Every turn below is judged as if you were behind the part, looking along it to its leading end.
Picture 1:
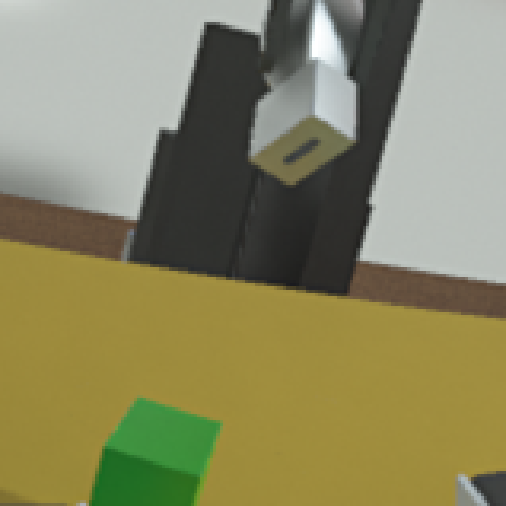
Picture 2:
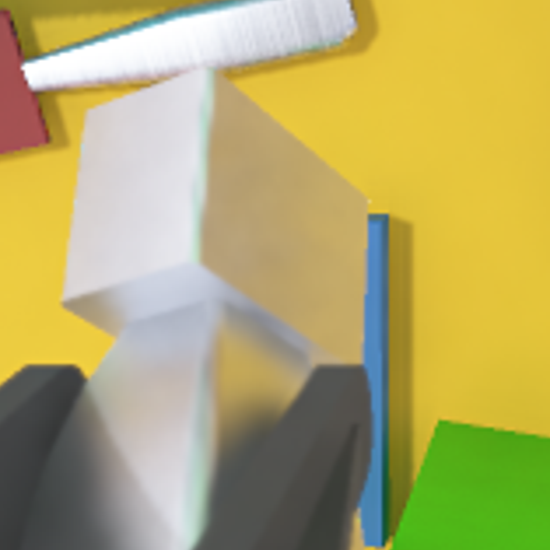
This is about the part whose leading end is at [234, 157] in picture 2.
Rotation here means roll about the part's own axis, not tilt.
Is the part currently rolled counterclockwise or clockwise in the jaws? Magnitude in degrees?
Counterclockwise, 25°

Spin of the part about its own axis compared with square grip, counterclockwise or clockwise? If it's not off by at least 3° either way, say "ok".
Counterclockwise
